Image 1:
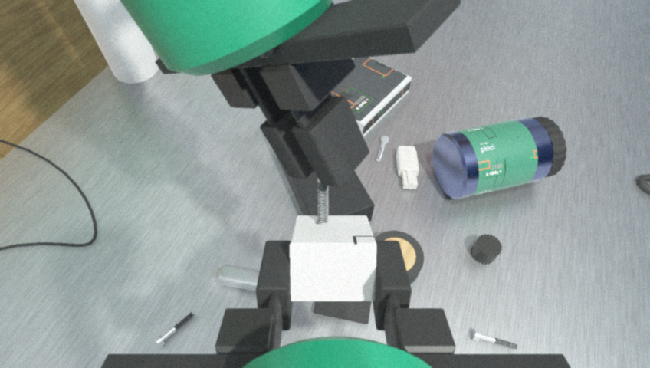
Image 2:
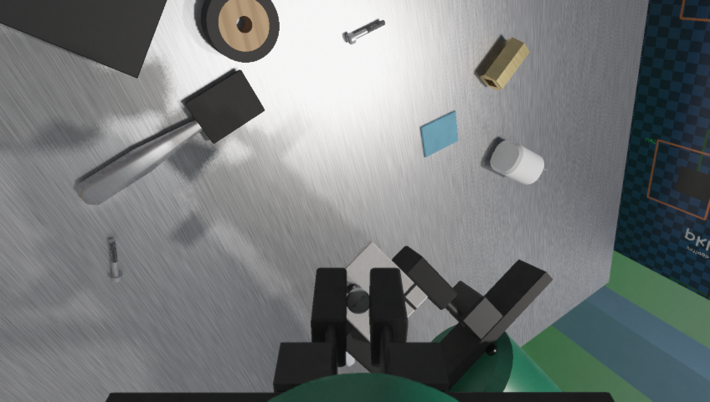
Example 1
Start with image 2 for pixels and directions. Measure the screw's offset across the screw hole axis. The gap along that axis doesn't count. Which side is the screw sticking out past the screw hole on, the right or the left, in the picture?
right
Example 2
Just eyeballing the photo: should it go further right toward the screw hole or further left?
It should go further left.
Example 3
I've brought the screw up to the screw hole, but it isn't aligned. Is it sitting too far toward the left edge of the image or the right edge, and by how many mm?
The right edge, 1.9 mm
